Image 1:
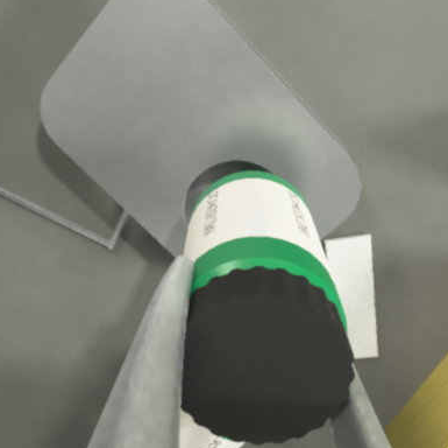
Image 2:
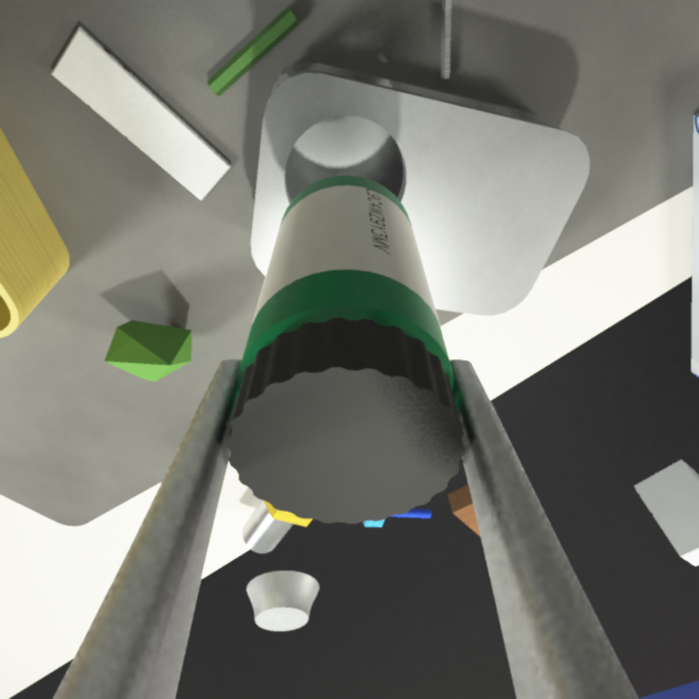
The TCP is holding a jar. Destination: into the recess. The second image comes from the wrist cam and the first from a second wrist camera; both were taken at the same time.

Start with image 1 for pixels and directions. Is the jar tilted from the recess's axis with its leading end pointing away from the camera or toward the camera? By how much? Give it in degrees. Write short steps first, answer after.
Leading end at (249, 228)
50 mm back along its center line: (254, 301)
If it were straight, that would be at (242, 295)
The difference has a component of 4.3 px away from the camera
At about 3.57 px/mm, that's 4.3 / 3.57 = 1.2 mm
Its rear end leans asin(1.2 / 50) = 1° that way, so its leading end points toward the camera
Answer: 1° toward
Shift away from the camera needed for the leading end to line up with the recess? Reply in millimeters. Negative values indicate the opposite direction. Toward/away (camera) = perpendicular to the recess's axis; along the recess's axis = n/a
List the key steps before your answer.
Image 1: leading end at (249, 228), recess at (235, 215)
Image 2: leading end at (345, 240), recess at (345, 182)
Let g be the gap along the axis, d the offset away from image 1's camera, and s the offset to the right in image 1
s ≈ 5.3 mm
In image 1 it looks 3.6 mm out along the axis: 0.31 g + 0.95 d - 0.04 s = 3.6
In image 2 it looks 15.9 mm out along the axis: 0.31 g - 0.92 d + 0.25 s = 15.9
Solving: g = 29.9 mm, d = -5.8 mm
Answer: +5.8
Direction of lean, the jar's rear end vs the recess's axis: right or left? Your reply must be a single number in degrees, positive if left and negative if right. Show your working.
Leading end at (249, 228)
50 mm back along its center line: (254, 301)
If it were straight, that would be at (242, 295)
The difference has a component of 12.5 px right
At about 4.02 px/mm, that's 12.5 / 4.02 = 3.1 mm
Its rear end leans asin(3.1 / 50) = 4° that way, so its leading end points left
Answer: -4
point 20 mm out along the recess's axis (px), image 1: (232, 232)
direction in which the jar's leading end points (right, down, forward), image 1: [0.10, -0.48, 0.87]
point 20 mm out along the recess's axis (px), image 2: (350, 203)
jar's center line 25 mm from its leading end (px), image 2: (345, 282)
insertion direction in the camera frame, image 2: [-0.07, -0.60, 0.80]
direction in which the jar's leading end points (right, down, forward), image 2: [0.00, -0.61, 0.79]
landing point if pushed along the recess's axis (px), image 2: (340, 204)
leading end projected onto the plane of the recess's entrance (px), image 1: (251, 201)
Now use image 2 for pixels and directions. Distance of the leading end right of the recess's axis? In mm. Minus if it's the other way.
-3.3
